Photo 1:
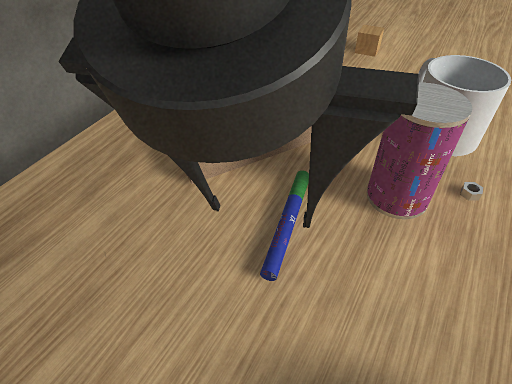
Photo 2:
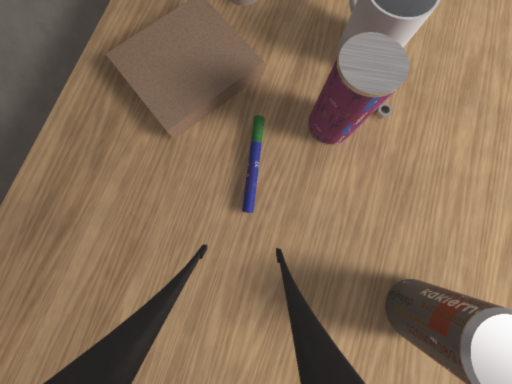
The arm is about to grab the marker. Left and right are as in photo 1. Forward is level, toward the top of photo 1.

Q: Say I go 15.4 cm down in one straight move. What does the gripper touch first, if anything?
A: The table
